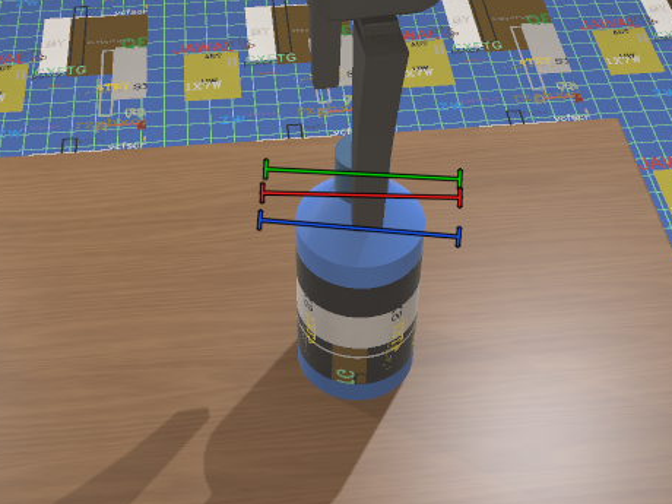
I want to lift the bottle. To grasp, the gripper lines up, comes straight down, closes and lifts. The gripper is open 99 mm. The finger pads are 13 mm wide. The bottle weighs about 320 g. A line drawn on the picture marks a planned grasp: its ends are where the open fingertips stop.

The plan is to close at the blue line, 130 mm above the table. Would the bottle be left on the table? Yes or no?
Yes
